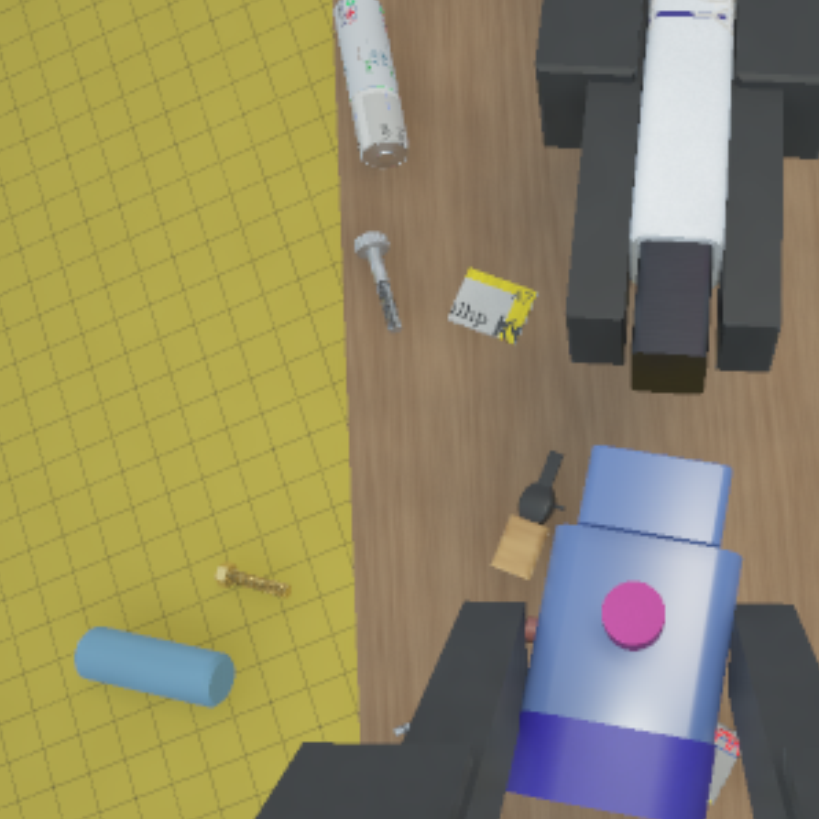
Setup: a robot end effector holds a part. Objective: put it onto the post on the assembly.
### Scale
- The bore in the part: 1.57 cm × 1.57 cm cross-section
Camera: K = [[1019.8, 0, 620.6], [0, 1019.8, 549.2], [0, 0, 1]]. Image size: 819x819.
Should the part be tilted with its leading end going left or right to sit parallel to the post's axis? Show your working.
Leading end at (661, 474)
50 mm back along its center line: (615, 741)
If it were straight, that would be at (644, 740)
The difference has a component of 29.3 px left
At about 5.75 px/mm, that's 29.3 / 5.75 = 5.1 mm
Its tail end leans asin(5.1 / 50) = 6° that way, so its leading end points right
So: left
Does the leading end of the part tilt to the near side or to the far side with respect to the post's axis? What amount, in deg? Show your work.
If it were straight, the part would be seen about 65° from end-on
It's seen about 74° from end-on
Its tail end leans 74 - 65 = 9° to the far side, so its leading end points to the near side
So: 9° to the near side
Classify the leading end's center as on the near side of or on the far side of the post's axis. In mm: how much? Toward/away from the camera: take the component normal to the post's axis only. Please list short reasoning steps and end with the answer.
Leading end at (661, 474), post at (667, 374)
Gap along the axis ≈ 19.6 mm
Pushed straight on, it lands at (667, 383)
Its miss has a component of 9.0 px to the far side
Scale that way ≈ 2.66 px/mm
Offset = 9.0 / 2.66 = 3.4 mm
So: 3.4 mm to the far side
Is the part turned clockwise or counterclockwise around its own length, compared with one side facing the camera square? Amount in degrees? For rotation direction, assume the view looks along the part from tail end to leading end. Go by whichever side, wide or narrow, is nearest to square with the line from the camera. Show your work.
Across its leading end, its midline runs from (595, 464) to (728, 485)
Square to the camera, that would run from (595, 463) to (728, 486)
So it's rolled about 2° counterclockwise
So: 2° counterclockwise
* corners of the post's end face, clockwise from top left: (630, 351), (708, 356), (703, 395), (630, 391)
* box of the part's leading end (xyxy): [591, 442, 734, 502]
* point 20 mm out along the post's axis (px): (661, 468)
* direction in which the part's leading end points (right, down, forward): [0.17, -0.96, 0.20]
